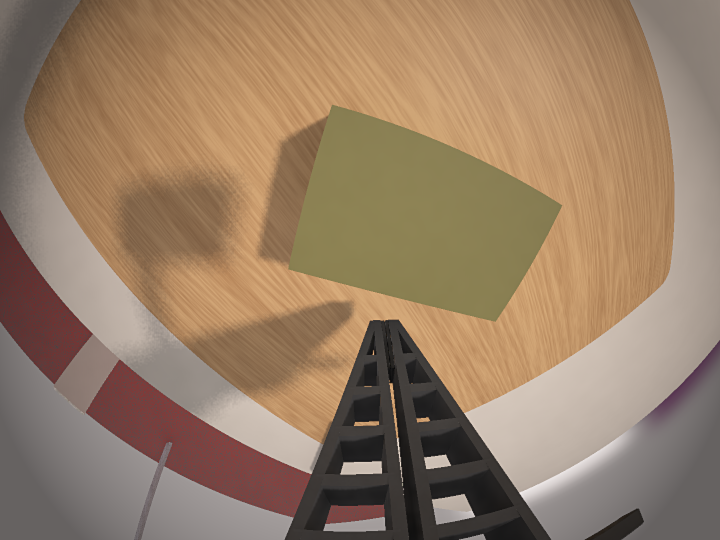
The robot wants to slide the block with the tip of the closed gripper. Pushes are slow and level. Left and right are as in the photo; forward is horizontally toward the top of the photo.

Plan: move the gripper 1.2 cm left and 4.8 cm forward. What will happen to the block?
It slides, and turns clockwise by about 30° (seen from above).

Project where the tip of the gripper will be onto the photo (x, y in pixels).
[353, 216]

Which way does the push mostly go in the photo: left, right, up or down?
up
